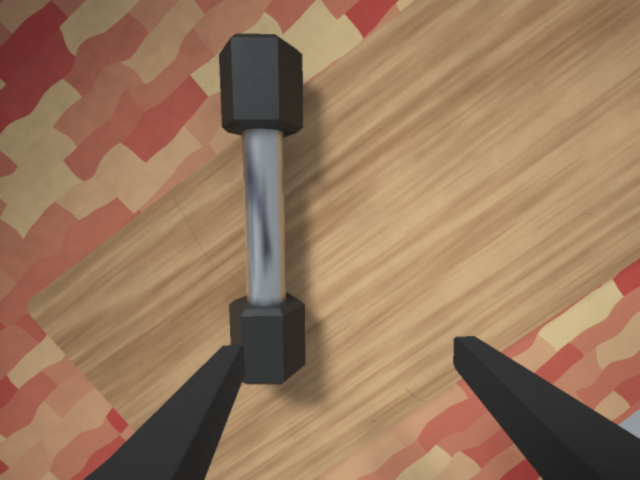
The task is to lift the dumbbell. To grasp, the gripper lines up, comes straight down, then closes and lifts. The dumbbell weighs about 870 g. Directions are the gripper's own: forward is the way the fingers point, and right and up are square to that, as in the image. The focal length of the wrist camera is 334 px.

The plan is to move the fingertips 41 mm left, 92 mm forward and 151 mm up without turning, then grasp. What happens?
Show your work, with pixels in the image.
Open fingertips: [189, 30] and [320, 26]
Their height above the table: 17 mm
Way in: clear.
Between the pads: nothing. They close 6 mm to the side of it.
Answer: The fingers miss it, and close on air.

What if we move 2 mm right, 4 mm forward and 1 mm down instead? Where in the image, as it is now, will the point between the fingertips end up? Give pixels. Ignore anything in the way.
[354, 350]

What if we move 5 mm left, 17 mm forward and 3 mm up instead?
[332, 328]

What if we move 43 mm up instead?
[346, 233]

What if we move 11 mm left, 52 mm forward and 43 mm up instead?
[314, 223]

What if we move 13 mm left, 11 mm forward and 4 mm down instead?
[312, 351]

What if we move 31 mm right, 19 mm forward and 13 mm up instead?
[418, 298]

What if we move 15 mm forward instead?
[345, 337]
